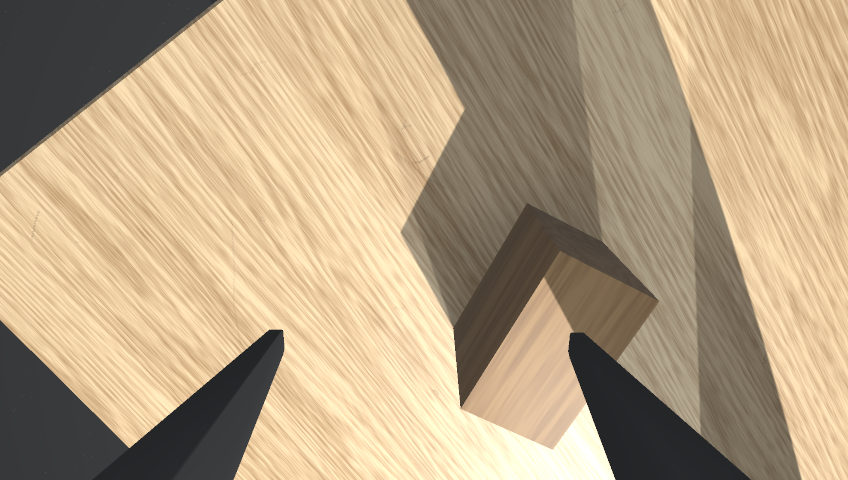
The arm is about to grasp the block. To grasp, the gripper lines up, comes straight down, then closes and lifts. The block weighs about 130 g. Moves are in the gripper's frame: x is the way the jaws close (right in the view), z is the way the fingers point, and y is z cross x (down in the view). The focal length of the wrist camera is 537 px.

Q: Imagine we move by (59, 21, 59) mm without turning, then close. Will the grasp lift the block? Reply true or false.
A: false

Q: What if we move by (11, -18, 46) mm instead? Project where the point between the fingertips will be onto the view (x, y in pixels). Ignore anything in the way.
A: (463, 217)

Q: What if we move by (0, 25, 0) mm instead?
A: (425, 426)
